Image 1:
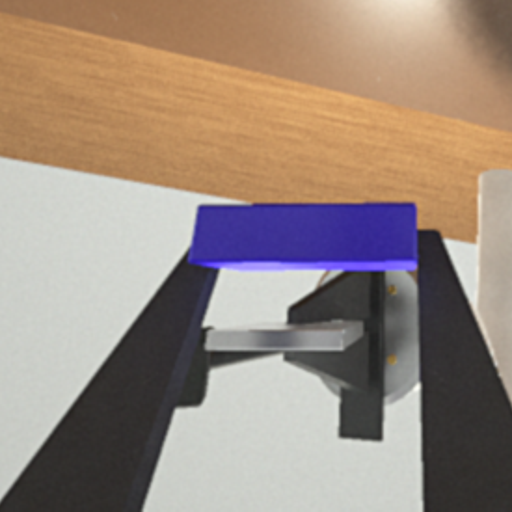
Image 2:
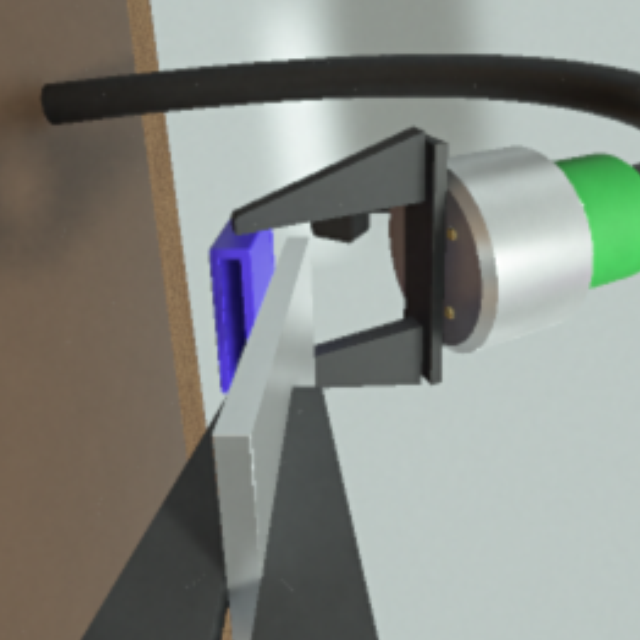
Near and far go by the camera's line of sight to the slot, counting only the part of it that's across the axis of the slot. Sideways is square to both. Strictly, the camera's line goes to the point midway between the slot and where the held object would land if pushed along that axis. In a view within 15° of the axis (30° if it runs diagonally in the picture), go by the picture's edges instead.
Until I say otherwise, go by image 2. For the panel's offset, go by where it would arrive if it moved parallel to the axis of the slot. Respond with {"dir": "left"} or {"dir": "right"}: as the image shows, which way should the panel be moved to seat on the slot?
{"dir": "left"}

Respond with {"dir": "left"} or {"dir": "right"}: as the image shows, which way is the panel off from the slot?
{"dir": "right"}

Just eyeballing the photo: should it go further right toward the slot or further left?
It should go further left.

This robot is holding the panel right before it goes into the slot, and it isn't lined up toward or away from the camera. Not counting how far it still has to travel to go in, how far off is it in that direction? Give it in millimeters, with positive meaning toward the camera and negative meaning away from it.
+30.1 mm

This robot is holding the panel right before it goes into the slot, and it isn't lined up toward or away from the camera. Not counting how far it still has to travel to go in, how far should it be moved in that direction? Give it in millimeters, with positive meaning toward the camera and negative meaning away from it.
-30.1 mm

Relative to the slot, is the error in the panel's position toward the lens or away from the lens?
Toward the lens
